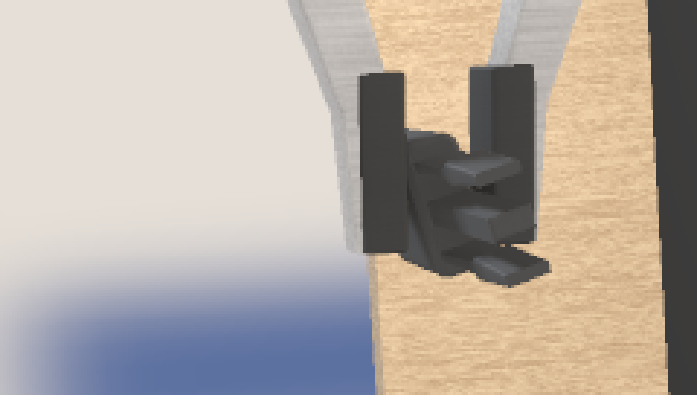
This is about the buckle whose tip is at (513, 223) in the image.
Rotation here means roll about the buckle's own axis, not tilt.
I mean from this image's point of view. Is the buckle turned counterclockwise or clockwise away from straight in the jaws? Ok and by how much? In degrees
16 deg counterclockwise
